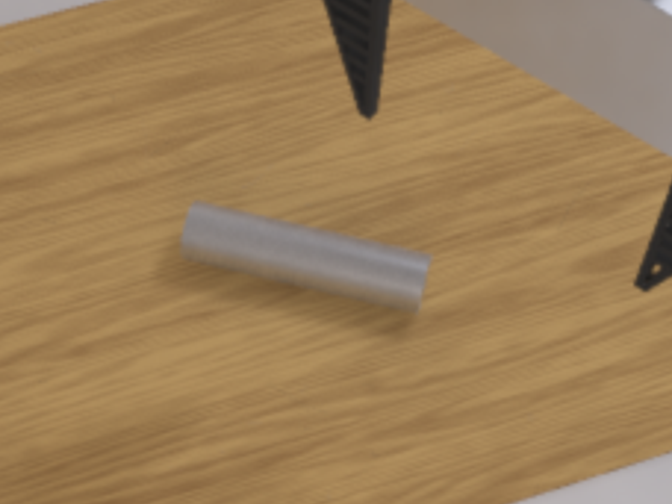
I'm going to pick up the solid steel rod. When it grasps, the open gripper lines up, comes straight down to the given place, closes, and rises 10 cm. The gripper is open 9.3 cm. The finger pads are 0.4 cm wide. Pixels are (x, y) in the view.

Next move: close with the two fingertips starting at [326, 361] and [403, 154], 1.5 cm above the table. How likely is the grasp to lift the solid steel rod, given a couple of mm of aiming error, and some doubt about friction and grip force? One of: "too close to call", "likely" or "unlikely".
too close to call
